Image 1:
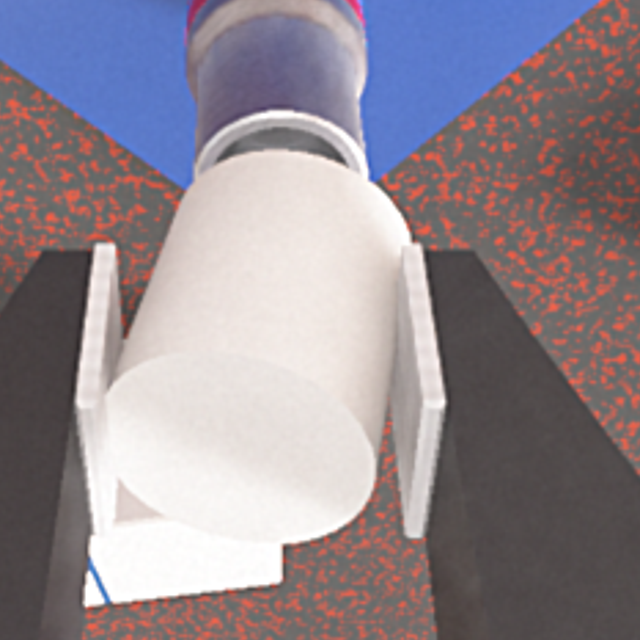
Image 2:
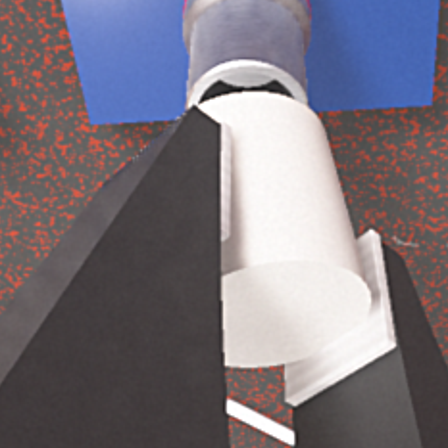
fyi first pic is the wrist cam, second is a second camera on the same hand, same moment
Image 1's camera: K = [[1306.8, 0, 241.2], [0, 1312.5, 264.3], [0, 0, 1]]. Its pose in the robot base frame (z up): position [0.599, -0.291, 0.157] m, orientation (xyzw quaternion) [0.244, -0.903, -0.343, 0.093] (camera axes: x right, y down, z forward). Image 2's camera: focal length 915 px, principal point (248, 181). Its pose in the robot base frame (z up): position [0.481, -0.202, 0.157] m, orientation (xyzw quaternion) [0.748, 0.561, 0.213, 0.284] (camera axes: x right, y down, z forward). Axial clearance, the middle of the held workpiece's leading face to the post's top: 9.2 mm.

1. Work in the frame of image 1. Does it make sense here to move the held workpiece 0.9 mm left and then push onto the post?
No. Swing the held workpiece's rear end 12 deg right, pivoting on its leading end. Then make that move, and slide it straight on.
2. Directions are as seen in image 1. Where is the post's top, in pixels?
(280, 185)
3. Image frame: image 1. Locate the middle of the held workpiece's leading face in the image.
(292, 246)
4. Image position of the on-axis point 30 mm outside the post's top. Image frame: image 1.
(288, 413)
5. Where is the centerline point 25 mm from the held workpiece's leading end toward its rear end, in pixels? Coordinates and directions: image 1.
(236, 446)
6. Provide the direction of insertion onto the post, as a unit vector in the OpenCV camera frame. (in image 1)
[0.00, -0.66, 0.75]
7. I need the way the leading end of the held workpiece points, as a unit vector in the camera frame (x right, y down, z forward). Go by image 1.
[0.21, -0.65, 0.73]
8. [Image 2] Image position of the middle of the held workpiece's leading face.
(242, 152)
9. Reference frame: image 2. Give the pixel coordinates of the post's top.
(247, 113)
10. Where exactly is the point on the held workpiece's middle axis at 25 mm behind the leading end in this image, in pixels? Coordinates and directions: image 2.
(273, 312)
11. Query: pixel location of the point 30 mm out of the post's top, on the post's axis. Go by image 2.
(246, 271)
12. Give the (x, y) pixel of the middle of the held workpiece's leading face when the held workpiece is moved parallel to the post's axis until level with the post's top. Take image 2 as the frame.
(242, 110)
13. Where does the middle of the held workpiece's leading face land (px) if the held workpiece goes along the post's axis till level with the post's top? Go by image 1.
(289, 185)
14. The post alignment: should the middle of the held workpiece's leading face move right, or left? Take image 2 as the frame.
right
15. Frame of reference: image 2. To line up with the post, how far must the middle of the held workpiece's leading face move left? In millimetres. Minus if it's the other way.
-0.7
